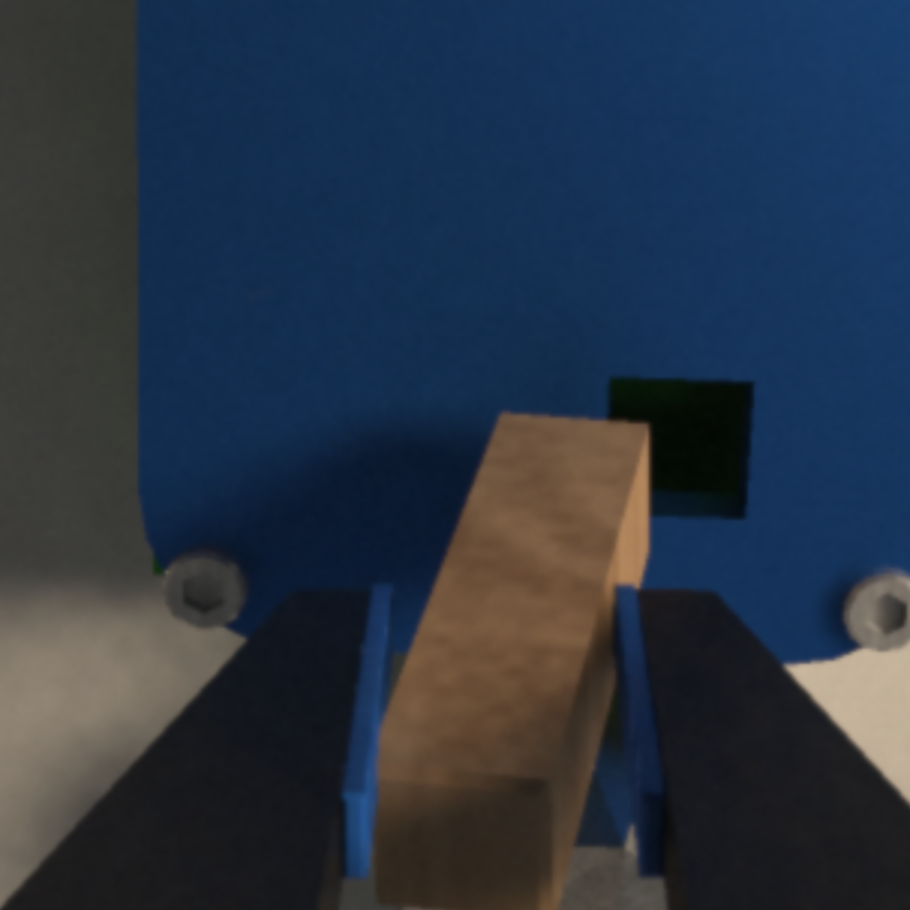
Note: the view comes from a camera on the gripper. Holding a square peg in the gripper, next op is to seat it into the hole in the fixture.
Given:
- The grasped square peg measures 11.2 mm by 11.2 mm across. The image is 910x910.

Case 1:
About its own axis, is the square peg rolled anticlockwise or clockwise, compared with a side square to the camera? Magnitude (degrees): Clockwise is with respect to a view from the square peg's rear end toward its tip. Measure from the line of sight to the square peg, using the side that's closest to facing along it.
anticlockwise, 15°
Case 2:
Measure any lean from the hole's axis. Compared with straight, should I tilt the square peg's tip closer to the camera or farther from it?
Farther from the camera.
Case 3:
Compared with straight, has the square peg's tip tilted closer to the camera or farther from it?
Closer to the camera.
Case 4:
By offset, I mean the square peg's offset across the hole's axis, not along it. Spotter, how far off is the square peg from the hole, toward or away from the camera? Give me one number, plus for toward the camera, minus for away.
+2.0 mm
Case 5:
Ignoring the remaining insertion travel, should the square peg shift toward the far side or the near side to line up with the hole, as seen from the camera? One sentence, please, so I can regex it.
It should shift toward the far side.
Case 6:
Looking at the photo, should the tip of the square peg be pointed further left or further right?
It should be pointed further left.
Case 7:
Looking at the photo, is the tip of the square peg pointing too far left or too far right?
It's pointing too far right.
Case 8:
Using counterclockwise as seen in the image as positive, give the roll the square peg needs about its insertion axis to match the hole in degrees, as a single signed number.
-2
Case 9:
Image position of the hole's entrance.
(678, 448)
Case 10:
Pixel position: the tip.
(577, 477)
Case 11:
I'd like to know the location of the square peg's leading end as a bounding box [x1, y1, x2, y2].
[512, 417, 640, 537]
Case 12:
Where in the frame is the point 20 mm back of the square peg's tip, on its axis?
(529, 628)
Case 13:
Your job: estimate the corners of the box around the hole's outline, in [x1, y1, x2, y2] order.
[602, 376, 754, 519]
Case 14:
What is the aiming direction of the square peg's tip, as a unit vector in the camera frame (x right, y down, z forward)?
[0.19, -0.47, 0.86]
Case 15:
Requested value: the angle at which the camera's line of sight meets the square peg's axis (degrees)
33°
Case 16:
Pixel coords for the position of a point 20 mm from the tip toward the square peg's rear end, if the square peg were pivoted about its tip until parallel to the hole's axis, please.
(585, 568)
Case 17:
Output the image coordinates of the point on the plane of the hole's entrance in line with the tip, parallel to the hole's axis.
(573, 441)
